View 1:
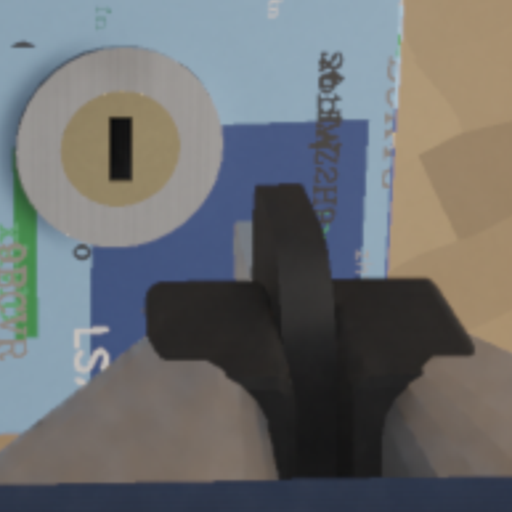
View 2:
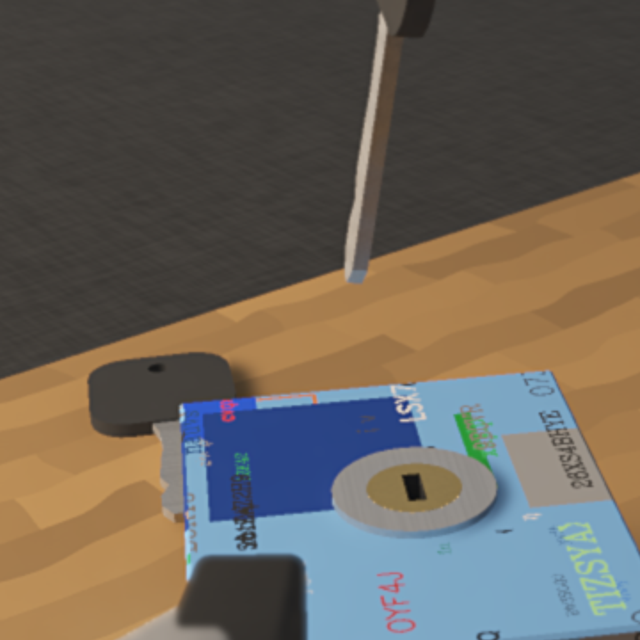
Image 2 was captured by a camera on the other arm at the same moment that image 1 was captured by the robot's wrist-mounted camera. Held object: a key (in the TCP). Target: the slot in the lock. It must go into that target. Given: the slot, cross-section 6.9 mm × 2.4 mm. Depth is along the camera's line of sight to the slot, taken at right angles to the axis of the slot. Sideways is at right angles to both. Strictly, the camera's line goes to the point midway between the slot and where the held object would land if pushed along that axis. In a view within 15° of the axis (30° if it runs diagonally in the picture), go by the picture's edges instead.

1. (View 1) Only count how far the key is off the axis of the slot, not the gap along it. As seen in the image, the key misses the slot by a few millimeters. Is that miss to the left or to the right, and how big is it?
To the right, 5.5 mm
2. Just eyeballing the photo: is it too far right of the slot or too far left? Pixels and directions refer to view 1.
It's too far right.
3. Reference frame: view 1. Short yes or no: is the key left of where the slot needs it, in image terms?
No
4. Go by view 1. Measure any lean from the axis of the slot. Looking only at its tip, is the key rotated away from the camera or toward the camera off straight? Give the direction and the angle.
Away from the camera, 11°
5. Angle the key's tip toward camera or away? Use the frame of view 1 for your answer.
toward
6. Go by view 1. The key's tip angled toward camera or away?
away
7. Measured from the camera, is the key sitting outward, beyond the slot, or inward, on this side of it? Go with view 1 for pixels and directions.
Outward
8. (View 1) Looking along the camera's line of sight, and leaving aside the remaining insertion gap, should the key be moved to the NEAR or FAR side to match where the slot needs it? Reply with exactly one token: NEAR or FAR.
NEAR
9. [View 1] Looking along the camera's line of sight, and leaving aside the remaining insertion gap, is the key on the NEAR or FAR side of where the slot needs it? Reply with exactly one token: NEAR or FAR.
FAR
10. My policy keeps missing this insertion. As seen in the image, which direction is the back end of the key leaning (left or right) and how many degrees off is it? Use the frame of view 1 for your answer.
Left, 5 degrees
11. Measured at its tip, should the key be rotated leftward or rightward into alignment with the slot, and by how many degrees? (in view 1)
Leftward, 5°
